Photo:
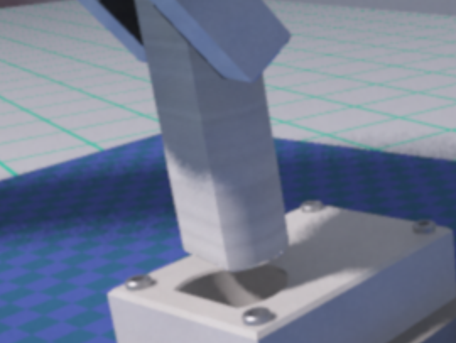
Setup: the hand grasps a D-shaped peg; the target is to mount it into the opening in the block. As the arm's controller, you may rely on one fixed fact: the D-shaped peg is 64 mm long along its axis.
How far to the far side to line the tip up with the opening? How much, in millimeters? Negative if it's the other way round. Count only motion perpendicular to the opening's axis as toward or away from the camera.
-1.6
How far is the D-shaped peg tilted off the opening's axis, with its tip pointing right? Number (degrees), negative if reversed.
1
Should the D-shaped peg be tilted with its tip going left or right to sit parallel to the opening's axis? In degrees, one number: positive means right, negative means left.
-1
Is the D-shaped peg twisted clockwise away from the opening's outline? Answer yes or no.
Yes
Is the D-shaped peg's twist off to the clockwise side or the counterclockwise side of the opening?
clockwise
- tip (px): (234, 253)
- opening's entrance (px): (231, 285)
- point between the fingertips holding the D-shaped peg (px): (212, 52)
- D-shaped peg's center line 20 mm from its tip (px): (220, 174)
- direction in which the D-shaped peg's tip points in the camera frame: [0.09, 0.94, 0.32]
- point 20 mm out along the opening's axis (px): (218, 207)
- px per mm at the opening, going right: 4.3
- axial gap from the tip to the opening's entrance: 7.6 mm
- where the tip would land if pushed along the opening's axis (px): (239, 282)
